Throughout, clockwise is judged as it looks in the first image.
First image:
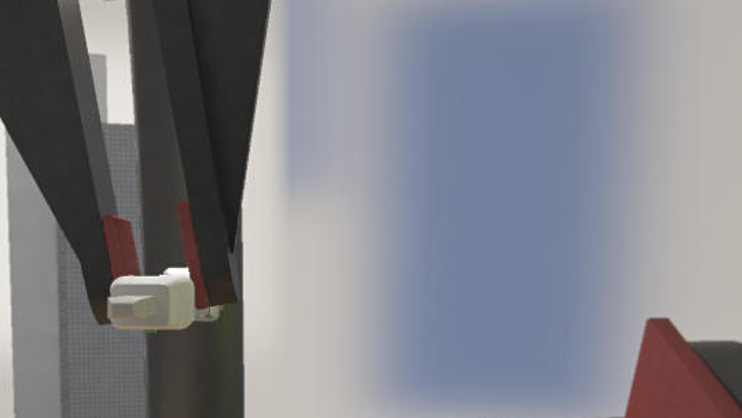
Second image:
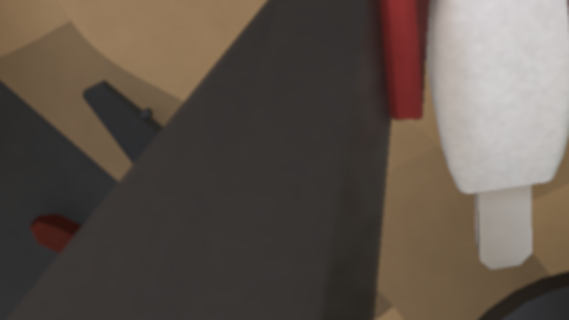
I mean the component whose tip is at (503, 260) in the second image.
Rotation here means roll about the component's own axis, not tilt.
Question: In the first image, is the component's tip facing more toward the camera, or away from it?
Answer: Toward

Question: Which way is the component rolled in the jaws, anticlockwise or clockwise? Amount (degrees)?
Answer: Clockwise, 10°
